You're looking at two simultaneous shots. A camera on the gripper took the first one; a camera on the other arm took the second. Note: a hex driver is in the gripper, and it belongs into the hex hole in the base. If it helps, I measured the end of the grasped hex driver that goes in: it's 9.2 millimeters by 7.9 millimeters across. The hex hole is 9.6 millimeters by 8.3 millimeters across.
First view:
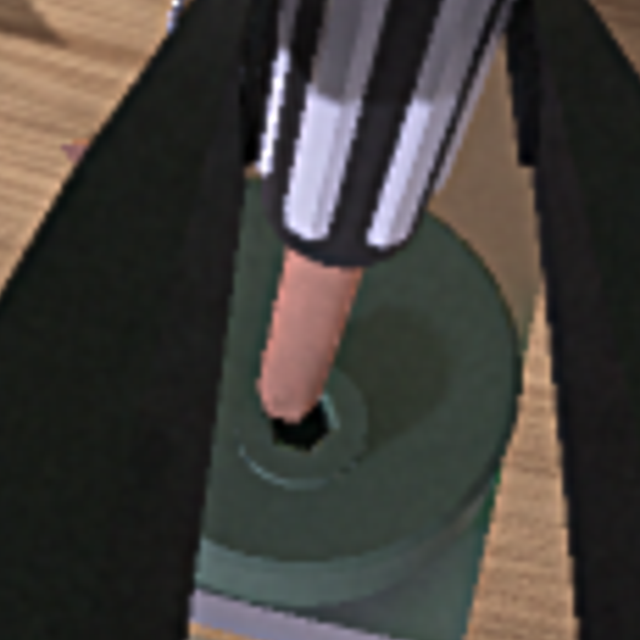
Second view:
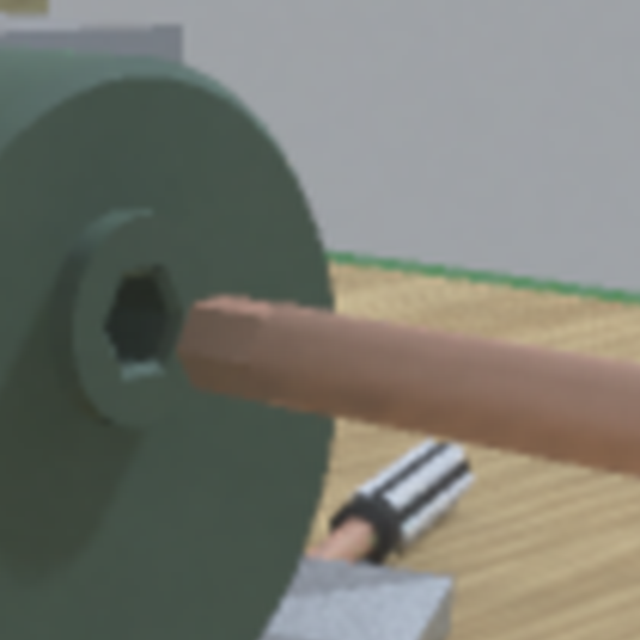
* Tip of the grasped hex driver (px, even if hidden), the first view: (288, 395)
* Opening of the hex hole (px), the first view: (301, 419)
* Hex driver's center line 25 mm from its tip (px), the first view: (304, 337)
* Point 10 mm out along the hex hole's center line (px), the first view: (302, 398)
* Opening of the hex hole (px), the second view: (144, 321)
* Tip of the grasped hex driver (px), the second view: (205, 341)
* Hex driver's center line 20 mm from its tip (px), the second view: (367, 371)
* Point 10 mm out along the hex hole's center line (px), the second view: (227, 334)
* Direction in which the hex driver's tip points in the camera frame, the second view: [-0.75, -0.21, 0.62]
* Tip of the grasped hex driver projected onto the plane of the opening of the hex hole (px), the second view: (161, 334)
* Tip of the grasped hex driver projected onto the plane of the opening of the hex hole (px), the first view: (288, 407)
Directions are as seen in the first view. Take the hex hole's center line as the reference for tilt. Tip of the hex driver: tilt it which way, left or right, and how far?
5° to the right
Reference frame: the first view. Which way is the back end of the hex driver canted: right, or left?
It's canted right.
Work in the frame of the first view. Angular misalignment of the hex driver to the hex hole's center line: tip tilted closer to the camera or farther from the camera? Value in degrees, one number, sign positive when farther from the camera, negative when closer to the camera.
+1
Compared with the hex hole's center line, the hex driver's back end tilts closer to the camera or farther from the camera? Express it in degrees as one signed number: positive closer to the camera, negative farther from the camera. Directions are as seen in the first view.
+1
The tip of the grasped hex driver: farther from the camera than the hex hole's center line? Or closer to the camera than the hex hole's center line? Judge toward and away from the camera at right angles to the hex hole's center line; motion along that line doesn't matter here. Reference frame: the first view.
Farther
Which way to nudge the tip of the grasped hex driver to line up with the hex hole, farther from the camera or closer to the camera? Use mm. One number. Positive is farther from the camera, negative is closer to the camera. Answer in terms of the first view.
-2
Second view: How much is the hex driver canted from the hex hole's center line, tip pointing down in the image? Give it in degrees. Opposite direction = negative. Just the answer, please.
-1
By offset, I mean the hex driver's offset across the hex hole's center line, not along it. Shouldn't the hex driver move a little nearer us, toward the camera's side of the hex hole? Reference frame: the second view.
Yes
